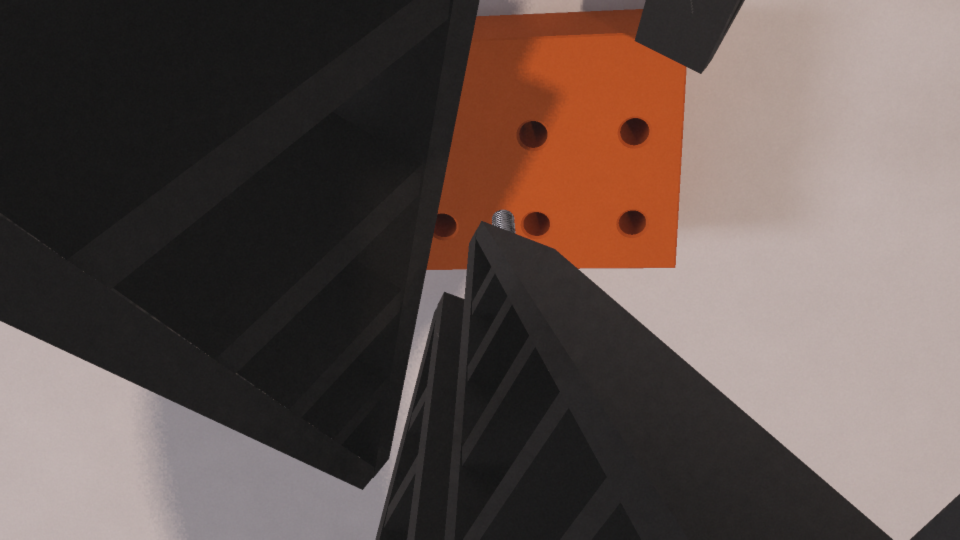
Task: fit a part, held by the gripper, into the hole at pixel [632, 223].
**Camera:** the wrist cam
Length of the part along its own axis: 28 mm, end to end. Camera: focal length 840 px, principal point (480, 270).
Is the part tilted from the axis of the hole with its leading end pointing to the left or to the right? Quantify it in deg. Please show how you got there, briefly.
Leading end at (502, 218)
10 mm back along its center line: (505, 249)
If it were straight, that would be at (498, 246)
The difference has a component of 6.7 px to the right
At about 6.13 px/mm, that's 6.7 / 6.13 = 1.1 mm
Its tail end leans asin(1.1 / 10) = 6° that way, so its leading end points to the left
So: left, 6°
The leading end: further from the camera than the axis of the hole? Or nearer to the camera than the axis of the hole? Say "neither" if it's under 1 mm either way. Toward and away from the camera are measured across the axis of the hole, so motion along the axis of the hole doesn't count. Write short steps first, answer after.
Leading end at (502, 218), hole at (632, 223)
Gap along the axis ≈ 22.4 mm
Pushed straight in, it lands at (511, 168)
Its miss has a component of 55.3 px nearer to the camera
Scale that way ≈ 4.61 px/mm
Offset = 55.3 / 4.61 = 12.0 mm
So: nearer
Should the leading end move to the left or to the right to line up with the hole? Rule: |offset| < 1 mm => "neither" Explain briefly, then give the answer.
Leading end at (502, 218), hole at (632, 223)
Gap along the axis ≈ 22.4 mm
Pushed straight in, it lands at (511, 168)
Its miss has a component of 121.5 px to the left
Scale that way ≈ 5.09 px/mm
Offset = 121.5 / 5.09 = 23.9 mm
So: right
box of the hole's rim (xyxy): [618, 211, 646, 235]
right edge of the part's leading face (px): (514, 218)
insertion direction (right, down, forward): [0.10, -0.50, 0.86]
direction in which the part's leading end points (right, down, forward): [-0.01, -0.55, 0.84]
